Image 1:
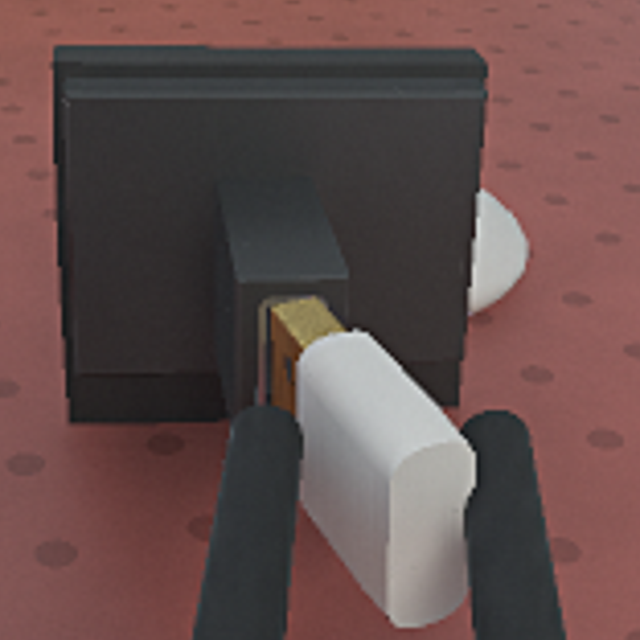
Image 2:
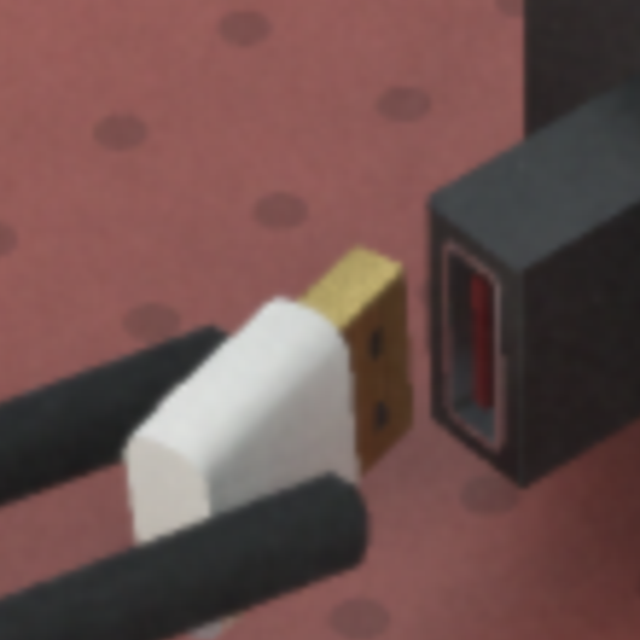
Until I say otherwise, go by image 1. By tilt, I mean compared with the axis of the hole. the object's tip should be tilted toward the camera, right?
no
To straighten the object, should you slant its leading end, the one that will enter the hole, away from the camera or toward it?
away
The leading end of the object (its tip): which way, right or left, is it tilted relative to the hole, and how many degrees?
Left, 14°
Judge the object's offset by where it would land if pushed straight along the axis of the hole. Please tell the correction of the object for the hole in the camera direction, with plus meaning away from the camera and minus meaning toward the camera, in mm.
+6 mm
